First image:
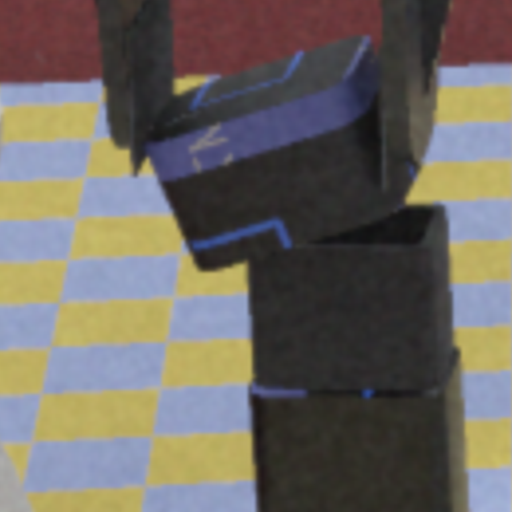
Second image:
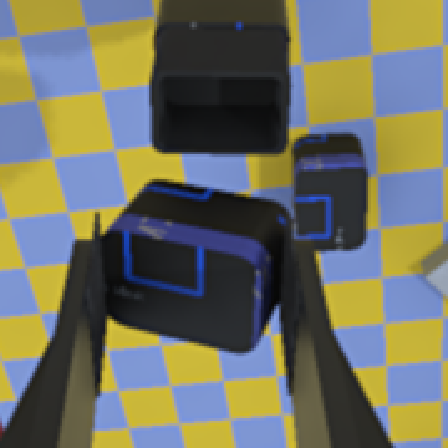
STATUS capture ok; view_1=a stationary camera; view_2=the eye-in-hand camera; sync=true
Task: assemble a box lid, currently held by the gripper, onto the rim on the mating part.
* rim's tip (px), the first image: [346, 225]
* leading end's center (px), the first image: [311, 217]
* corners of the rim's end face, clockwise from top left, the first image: [265, 200], [450, 203], [429, 249], [240, 247]
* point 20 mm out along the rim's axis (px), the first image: [337, 73]
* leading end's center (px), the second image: [215, 236]
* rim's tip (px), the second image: [219, 114]
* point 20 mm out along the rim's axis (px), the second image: [217, 174]
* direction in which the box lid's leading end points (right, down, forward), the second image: [0.36, -0.55, 0.76]
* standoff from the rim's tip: 8.6 mm
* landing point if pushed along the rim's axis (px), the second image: [216, 210]
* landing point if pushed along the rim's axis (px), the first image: [315, 283]

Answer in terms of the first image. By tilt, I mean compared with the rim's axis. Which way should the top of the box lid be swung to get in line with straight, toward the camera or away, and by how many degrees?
Toward the camera, 5°

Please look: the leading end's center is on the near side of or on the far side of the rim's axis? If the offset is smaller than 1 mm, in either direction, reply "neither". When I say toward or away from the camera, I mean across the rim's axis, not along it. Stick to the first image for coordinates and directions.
near side

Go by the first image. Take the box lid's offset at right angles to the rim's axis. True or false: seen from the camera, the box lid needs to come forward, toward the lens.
False
